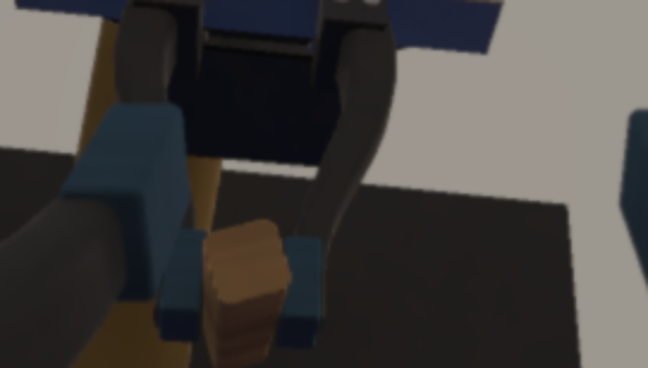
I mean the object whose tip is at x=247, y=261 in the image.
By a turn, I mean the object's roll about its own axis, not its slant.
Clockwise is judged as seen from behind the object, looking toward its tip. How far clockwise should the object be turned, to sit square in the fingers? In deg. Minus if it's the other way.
-19.2
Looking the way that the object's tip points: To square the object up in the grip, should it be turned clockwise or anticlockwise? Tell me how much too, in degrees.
19.2° anticlockwise
